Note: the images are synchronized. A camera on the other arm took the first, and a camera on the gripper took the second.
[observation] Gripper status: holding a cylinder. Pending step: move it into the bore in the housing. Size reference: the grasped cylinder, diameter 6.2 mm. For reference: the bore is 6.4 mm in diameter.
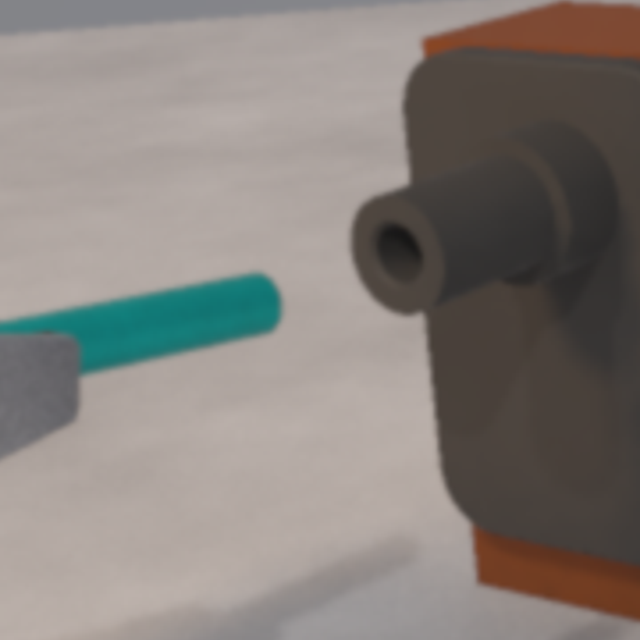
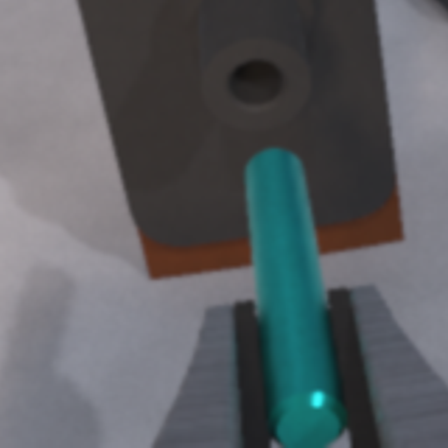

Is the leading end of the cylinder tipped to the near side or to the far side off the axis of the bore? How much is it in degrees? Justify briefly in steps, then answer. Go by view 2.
Leading end at (273, 171)
30 mm back along its center line: (295, 334)
If it were straight, that would be at (297, 369)
The difference has a component of 32.7 px to the near side
At about 8.09 px/mm, that's 32.7 / 8.09 = 4.0 mm
Its tail end leans asin(4.0 / 30) = 8° that way, so its leading end points to the far side
Answer: 8° to the far side
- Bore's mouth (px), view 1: (396, 255)
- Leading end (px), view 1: (265, 302)
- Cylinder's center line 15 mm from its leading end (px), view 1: (138, 328)
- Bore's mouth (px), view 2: (256, 85)
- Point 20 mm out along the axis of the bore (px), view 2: (268, 185)
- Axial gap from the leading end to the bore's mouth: 18.5 mm
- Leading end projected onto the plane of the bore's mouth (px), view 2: (262, 80)
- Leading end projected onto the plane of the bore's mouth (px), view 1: (401, 250)
